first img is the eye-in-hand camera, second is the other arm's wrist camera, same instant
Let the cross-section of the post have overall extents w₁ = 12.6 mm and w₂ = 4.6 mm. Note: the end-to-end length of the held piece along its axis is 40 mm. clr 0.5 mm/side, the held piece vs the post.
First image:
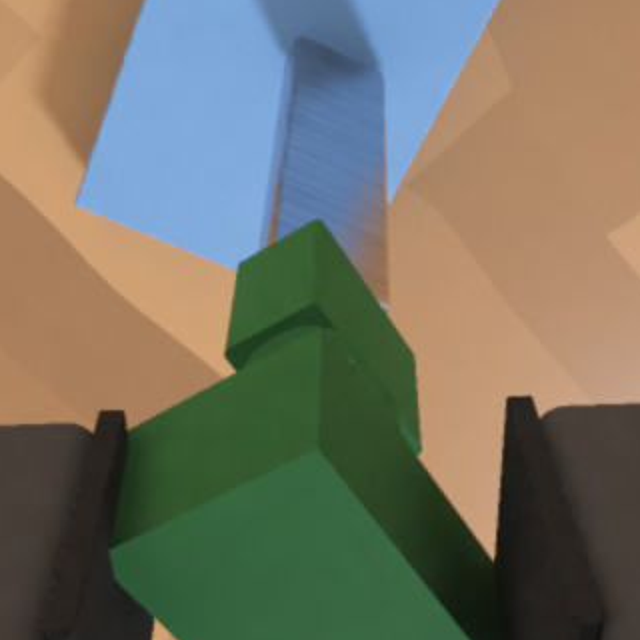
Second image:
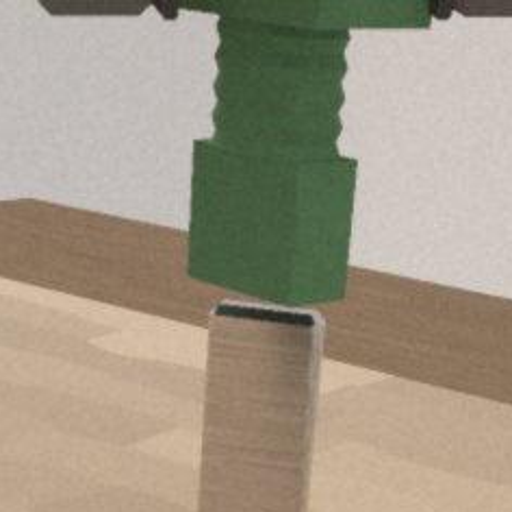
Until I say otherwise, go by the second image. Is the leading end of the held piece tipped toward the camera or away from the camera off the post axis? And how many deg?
away, 1°
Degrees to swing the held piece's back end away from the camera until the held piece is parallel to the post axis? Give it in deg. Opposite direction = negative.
+1
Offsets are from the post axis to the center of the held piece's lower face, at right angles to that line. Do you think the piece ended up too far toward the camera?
Yes
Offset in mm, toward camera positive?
1.0 mm
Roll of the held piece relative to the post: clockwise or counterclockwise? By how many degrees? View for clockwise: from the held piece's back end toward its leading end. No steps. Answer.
clockwise, 33°
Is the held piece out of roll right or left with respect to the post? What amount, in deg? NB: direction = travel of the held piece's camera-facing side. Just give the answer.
left, 33°
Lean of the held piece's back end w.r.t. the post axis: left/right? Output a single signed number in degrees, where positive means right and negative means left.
0
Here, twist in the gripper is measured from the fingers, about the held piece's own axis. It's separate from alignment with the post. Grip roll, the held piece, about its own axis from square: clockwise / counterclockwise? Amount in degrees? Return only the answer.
counterclockwise, 31°
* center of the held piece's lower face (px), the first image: [328, 312]
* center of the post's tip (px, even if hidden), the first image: [321, 307]
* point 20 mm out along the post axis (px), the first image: [313, 442]
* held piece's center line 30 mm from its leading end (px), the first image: [321, 534]
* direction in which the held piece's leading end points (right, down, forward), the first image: [0.04, -0.64, 0.76]
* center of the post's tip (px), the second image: [268, 306]
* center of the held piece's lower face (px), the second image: [264, 288]
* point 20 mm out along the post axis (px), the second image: [283, 111]
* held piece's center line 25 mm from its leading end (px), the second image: [282, 36]
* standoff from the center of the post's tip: 2.2 mm
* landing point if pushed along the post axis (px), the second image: [263, 308]
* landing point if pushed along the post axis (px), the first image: [329, 299]
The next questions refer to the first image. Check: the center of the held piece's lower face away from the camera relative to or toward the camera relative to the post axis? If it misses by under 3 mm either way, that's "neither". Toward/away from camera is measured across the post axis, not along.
neither
